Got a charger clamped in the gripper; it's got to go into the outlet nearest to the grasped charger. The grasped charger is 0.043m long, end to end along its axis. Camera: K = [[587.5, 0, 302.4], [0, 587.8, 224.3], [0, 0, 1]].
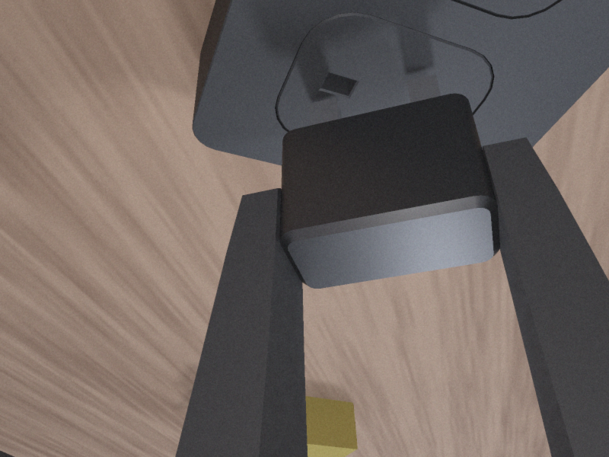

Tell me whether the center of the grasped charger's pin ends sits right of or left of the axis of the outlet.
left
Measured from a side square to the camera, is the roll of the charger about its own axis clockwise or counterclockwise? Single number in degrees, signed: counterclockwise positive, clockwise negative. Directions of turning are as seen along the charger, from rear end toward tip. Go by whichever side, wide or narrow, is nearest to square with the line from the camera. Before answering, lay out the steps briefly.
Across its tip, its midline runs from [312, 108] to [436, 79]
Square to the camera, that would run from [310, 103] to [436, 85]
So it's rolled about 6° counterclockwise
Answer: 6
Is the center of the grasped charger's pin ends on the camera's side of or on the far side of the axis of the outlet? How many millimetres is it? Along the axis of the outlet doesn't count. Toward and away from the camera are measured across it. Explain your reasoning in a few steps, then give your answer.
Tip at [372, 94], outlet at [382, 98]
Gap along the axis ≈ 1.9 mm
Pushed straight in, it lands at [371, 88]
Its miss has a component of 11.5 px towards the camera
Scale that way ≈ 3.39 px/mm
Offset = 11.5 / 3.39 = 3.4 mm
Answer: camera's side, 3.4 mm
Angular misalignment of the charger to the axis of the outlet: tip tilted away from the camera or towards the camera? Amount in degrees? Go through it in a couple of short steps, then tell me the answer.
Tip at [372, 94]
30 mm back along its center line: [384, 195]
If it were straight, that would be at [389, 196]
The difference has a component of 2.3 px towards the camera
At about 3.31 px/mm, that's 2.3 / 3.31 = 0.7 mm
Its rear end leans asin(0.7 / 30) = 1° that way, so its tip points away from the camera
Answer: away, 1°
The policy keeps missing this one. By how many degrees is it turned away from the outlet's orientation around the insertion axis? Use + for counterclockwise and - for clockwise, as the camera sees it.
38°
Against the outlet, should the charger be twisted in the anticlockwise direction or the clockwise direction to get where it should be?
clockwise
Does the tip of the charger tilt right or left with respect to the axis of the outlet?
right
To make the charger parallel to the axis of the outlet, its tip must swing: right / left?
left
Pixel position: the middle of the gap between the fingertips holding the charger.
[383, 190]
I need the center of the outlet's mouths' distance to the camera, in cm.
13.9 cm
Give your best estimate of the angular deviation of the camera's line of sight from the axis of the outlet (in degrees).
41°
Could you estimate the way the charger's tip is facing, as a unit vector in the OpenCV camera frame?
[0.00, -0.78, 0.62]
